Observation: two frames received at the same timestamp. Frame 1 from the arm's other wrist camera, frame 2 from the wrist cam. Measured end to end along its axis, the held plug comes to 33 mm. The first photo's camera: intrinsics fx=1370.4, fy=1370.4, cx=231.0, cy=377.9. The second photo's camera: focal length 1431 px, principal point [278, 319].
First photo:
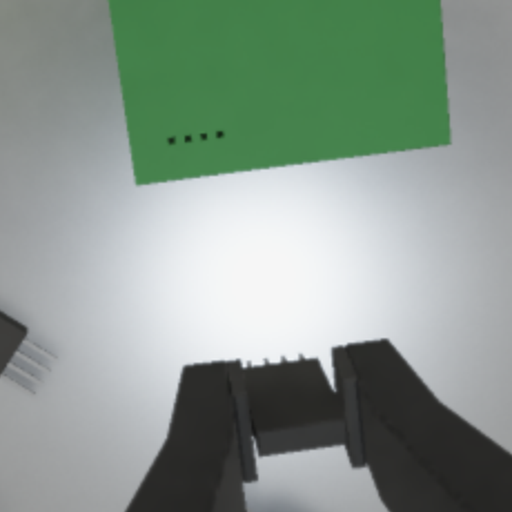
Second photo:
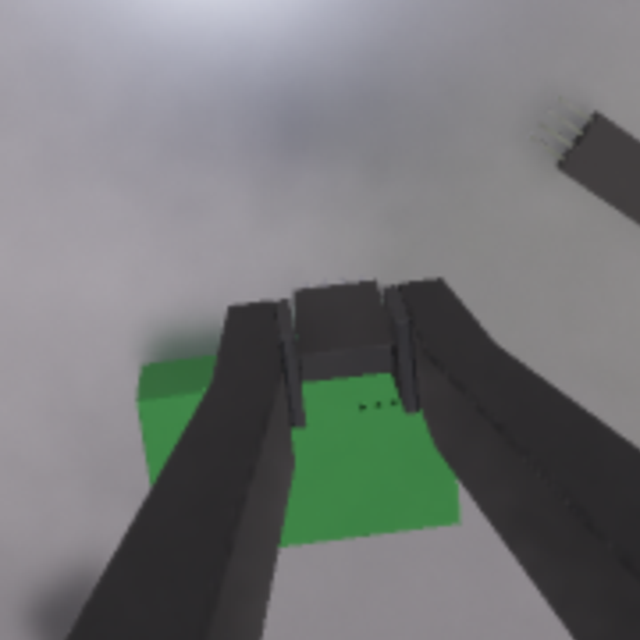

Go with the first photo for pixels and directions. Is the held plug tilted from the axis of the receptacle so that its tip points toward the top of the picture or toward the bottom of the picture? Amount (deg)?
0°

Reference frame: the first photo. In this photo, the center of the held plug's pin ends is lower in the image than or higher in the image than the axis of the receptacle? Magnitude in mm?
Lower, 28 mm

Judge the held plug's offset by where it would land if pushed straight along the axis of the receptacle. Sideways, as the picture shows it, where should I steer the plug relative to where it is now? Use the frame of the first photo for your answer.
Further left

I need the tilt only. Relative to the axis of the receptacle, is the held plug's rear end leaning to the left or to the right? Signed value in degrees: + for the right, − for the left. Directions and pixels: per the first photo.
2

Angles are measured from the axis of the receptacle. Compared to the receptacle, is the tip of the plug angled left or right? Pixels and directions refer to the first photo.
Left.
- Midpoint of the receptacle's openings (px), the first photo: [195, 137]
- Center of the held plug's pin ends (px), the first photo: [274, 359]
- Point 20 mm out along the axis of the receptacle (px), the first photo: [198, 157]
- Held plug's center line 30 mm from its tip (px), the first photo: [299, 429]
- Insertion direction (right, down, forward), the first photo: [-0.04, -0.31, 0.95]
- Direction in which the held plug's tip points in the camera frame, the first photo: [-0.07, -0.30, 0.95]
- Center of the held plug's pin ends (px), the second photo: [333, 281]
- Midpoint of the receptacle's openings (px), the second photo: [385, 404]
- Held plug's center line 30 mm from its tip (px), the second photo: [345, 354]
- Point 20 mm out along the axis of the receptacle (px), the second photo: [401, 453]
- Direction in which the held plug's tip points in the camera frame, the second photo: [-0.01, -0.31, 0.95]
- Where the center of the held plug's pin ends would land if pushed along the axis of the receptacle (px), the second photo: [321, 234]
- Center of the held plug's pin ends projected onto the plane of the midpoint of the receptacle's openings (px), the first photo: [263, 312]
